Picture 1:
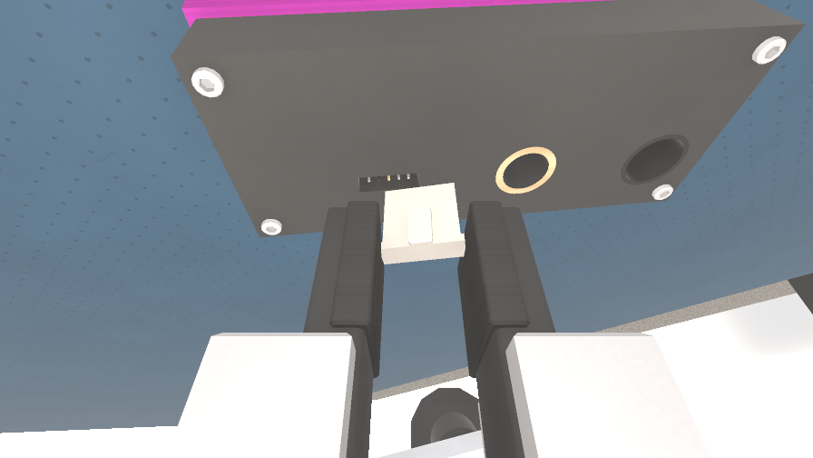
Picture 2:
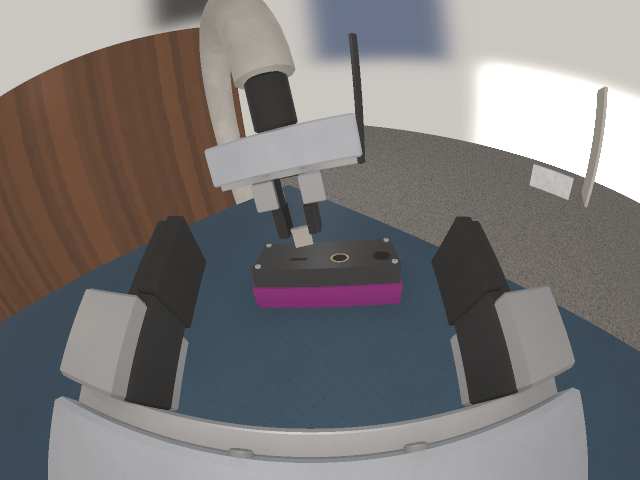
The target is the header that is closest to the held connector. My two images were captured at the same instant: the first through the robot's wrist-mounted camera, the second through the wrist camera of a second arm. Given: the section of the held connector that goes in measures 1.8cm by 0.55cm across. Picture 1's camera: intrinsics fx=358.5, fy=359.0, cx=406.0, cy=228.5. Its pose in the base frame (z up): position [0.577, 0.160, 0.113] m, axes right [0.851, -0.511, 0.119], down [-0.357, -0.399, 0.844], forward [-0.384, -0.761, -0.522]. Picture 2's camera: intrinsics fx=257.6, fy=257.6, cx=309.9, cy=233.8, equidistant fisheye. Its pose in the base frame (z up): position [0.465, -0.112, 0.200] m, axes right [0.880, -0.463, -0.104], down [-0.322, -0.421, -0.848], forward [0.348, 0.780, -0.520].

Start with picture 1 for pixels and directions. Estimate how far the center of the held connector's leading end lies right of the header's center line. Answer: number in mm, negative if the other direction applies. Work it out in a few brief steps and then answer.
Leading end at (420, 193), header at (389, 182)
Gap along the axis ≈ 12.5 mm
Pushed straight in, it lands at (414, 163)
Its miss has a component of 27.7 px right
Scale that way ≈ 3.4 px/mm
Offset = 27.7 / 3.4 = 8.1 mm
Final answer: 8.1

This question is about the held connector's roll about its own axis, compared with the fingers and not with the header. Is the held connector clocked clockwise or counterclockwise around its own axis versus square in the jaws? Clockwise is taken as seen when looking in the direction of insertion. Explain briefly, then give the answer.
Across its leading end, its midline runs from (387, 198) to (454, 189)
Square in the fingers, that would run from (386, 193) to (454, 193)
So it's rolled about 10° counterclockwise
Final answer: Counterclockwise

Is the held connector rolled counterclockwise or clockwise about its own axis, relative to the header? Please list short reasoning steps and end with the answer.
Across its leading end, its midline runs from (387, 198) to (454, 189)
Matched to the header, that would run from (386, 193) to (454, 193)
So it's rolled about 10° counterclockwise
Final answer: Counterclockwise

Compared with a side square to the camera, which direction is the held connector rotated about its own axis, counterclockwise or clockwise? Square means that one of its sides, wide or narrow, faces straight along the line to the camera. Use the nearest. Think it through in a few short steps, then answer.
Across its leading end, its midline runs from (387, 198) to (454, 189)
Square to the camera, that would run from (386, 195) to (454, 192)
So it's rolled about 7° counterclockwise
Final answer: Counterclockwise

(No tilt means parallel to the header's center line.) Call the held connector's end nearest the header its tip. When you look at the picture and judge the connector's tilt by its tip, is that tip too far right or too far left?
The tip is too far right.

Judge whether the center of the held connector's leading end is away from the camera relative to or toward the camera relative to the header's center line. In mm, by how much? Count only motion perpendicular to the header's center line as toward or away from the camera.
Toward, 5.7 mm

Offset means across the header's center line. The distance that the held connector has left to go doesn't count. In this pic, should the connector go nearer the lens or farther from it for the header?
Farther
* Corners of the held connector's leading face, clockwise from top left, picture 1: (385, 190), (453, 181), (455, 197), (389, 205)
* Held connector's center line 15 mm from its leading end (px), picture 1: (422, 237)
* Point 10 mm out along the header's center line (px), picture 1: (392, 206)
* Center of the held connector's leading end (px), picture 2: (304, 245)
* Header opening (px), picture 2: (297, 259)
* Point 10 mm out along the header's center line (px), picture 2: (296, 250)
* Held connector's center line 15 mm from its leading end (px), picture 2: (301, 231)
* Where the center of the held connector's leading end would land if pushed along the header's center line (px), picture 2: (305, 256)
